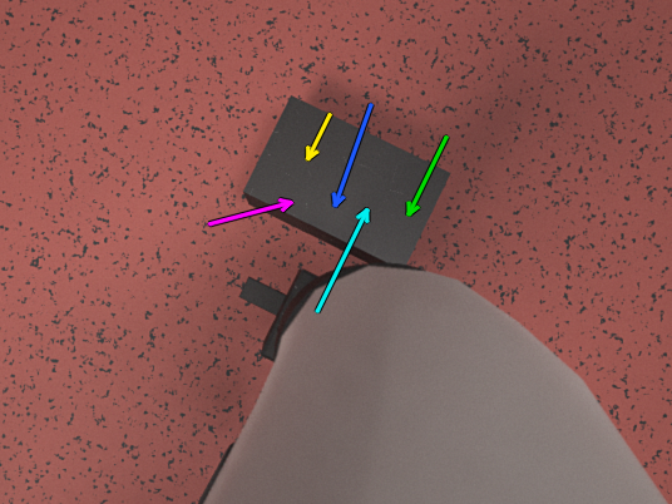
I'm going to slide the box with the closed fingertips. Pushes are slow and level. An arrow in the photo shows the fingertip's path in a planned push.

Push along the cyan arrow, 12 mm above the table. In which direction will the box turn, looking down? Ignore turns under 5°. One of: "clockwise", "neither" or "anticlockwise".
anticlockwise
